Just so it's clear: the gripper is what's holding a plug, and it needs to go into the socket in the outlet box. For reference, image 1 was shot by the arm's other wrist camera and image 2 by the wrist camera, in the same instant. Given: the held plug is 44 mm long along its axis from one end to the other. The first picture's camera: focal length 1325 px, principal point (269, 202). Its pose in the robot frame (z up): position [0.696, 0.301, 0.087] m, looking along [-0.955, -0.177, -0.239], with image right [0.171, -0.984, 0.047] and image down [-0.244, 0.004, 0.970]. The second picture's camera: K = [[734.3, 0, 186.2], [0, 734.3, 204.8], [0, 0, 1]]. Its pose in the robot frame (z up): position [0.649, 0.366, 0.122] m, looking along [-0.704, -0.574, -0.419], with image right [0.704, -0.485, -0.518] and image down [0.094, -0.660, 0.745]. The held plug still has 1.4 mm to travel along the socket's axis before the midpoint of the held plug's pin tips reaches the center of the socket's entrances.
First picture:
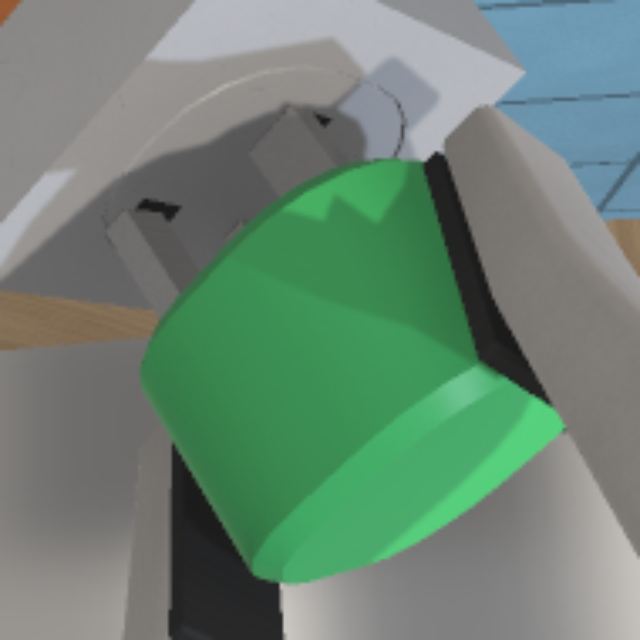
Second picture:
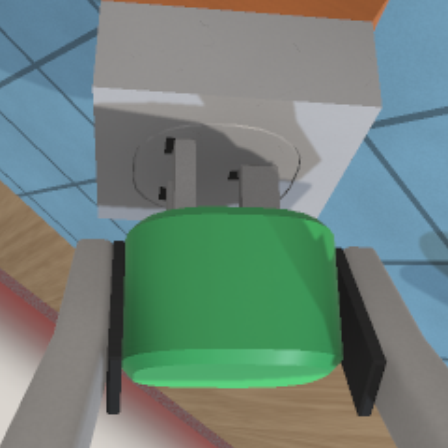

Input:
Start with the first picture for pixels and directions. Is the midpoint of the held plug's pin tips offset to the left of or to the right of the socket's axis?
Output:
left
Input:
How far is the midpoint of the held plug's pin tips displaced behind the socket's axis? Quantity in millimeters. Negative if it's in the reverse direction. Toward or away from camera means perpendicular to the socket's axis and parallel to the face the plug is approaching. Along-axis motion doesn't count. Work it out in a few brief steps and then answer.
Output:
The first picture: tip at (238, 171), socket at (260, 178)
The second picture: tip at (223, 166), socket at (214, 174)
Let g be the gap along the axis, d the offset away from the first picture's camera, and s the offset to the right in the first picture
s ≈ -2.0 mm
In the first picture it looks -2.1 mm out along the axis: 0.85 g + 0.53 d = -2.1
In the second picture it looks 2.0 mm across the axis (right is positive): -0.58 d + 0.81 s = 2.0
Solving: g = 1.4 mm, d = -6.2 mm
So: -6.2
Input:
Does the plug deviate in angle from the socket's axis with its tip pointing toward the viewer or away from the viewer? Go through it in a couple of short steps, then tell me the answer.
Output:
Tip at (238, 171)
30 mm back along its center line: (375, 367)
If it were straight, that would be at (352, 373)
The difference has a component of 8.8 px away from the viewer
At about 3.52 px/mm, that's 8.8 / 3.52 = 2.5 mm
Its back end leans asin(2.5 / 30) = 5° that way, so its tip points toward the viewer
So: toward
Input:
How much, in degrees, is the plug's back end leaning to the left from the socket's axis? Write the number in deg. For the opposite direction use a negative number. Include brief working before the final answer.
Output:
Tip at (238, 171)
30 mm back along its center line: (375, 367)
If it were straight, that would be at (352, 373)
The difference has a component of 23.1 px to the right
At about 9.08 px/mm, that's 23.1 / 9.08 = 2.5 mm
Its back end leans asin(2.5 / 30) = 5° that way, so its tip points to the left
So: -5
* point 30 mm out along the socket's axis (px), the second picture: (213, 302)
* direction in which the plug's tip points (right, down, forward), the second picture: [0.00, -0.94, 0.34]
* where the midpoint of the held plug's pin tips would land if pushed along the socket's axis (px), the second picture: (223, 160)
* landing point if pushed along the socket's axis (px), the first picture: (233, 163)
